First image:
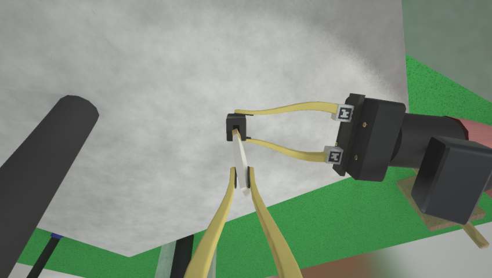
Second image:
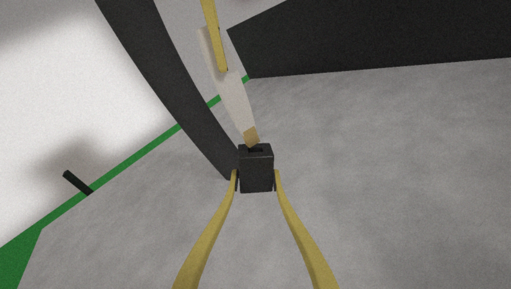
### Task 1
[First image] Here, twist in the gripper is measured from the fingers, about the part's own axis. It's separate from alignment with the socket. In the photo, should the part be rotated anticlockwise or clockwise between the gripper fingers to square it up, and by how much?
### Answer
It should be rotated 22.0° clockwise between the fingers.

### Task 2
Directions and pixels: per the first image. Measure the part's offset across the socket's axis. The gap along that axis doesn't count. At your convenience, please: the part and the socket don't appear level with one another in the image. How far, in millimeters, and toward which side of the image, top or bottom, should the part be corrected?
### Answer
Toward the top, 1 mm

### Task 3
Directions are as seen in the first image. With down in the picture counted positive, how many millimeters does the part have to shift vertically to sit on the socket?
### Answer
-1 mm

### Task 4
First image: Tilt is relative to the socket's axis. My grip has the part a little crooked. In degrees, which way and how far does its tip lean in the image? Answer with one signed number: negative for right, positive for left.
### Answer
5.8°

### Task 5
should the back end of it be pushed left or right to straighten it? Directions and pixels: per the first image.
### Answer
left

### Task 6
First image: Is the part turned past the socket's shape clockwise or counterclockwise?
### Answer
counterclockwise

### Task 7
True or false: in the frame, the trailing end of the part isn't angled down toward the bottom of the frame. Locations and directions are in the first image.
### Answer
False

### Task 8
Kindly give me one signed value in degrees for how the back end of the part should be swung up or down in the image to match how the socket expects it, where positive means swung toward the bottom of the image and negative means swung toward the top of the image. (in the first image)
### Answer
-18.8°

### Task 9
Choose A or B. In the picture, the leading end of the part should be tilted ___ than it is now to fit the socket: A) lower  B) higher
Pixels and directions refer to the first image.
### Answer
A
